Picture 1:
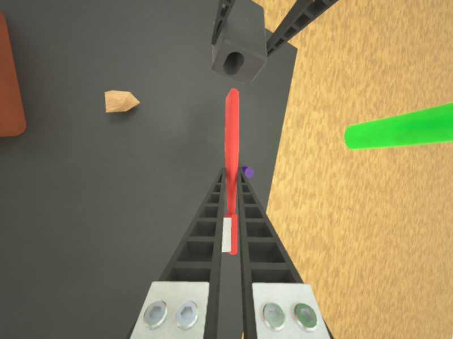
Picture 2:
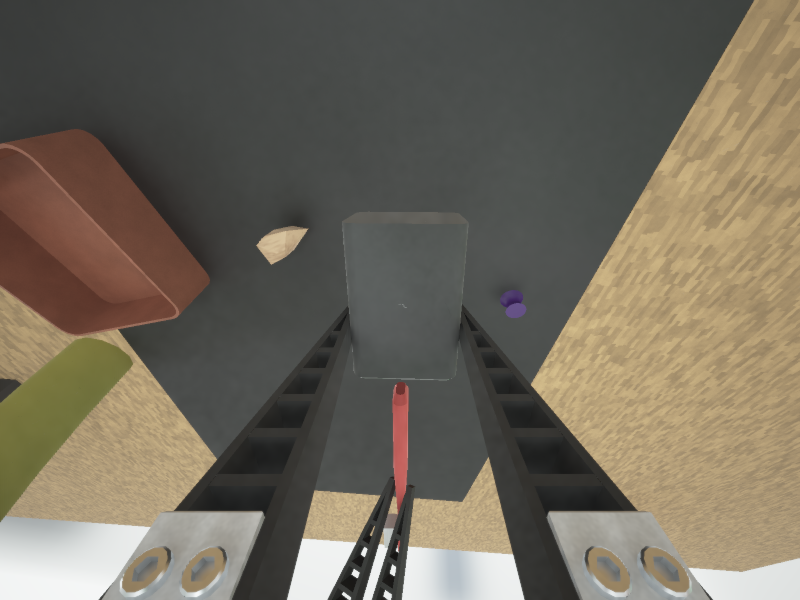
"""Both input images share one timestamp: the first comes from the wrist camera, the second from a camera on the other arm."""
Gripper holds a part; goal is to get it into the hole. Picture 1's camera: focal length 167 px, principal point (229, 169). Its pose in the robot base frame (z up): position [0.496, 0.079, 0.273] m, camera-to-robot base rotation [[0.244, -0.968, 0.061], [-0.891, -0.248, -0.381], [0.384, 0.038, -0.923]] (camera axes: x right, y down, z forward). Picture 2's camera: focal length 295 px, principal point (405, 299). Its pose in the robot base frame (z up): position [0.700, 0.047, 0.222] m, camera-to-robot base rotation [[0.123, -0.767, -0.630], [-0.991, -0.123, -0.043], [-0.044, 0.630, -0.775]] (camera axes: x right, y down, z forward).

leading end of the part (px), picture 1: (232, 92)
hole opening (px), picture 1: (233, 64)
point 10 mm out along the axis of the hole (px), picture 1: (233, 73)
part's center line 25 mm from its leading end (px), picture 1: (231, 117)
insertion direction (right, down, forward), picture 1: [0.01, -0.96, 0.27]
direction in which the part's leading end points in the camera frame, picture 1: [0.01, -0.96, 0.27]
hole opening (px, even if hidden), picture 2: (393, 358)
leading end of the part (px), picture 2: (400, 388)
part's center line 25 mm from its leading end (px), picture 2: (400, 425)
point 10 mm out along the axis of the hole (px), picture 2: (393, 376)
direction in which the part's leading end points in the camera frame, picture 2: [0.00, -0.92, -0.39]
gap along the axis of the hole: 23 mm
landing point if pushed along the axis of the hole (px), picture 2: (400, 349)
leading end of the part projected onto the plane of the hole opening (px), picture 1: (232, 71)
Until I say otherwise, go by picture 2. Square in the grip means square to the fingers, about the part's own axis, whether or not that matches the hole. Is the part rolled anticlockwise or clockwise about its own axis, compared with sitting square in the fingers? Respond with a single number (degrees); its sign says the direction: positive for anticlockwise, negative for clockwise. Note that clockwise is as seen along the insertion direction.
-24.6
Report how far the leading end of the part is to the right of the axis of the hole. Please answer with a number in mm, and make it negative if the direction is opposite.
3
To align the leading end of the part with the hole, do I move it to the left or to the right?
left
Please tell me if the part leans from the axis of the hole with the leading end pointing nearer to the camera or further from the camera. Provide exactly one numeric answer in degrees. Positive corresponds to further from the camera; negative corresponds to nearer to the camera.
0.0
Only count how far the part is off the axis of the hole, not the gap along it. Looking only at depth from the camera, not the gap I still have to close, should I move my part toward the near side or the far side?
Toward the near side.
